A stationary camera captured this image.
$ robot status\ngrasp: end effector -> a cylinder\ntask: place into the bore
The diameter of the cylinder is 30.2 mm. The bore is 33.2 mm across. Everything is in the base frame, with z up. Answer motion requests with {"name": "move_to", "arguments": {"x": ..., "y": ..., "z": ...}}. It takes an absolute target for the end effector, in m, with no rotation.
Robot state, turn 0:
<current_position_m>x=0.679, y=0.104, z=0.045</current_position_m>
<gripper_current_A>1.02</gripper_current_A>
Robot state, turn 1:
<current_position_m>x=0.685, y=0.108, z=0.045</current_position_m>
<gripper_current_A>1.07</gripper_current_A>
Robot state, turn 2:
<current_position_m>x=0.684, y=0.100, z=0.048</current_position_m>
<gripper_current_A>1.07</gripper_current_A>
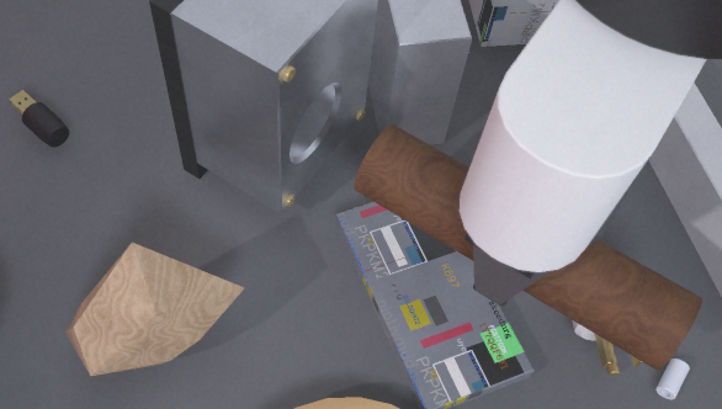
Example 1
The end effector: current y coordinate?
0.100
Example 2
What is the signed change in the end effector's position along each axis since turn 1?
x=-0.001, y=-0.008, z=0.003
